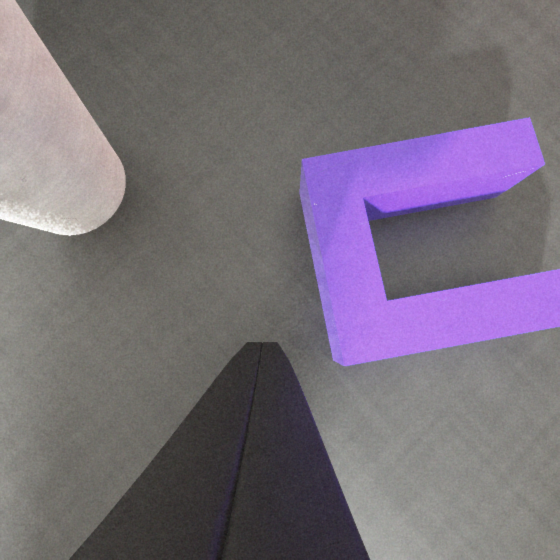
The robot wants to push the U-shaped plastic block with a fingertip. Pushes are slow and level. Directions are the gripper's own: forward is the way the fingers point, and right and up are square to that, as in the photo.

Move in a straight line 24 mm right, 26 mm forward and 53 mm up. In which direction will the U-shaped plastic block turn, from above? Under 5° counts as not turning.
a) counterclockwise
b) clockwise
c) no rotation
b
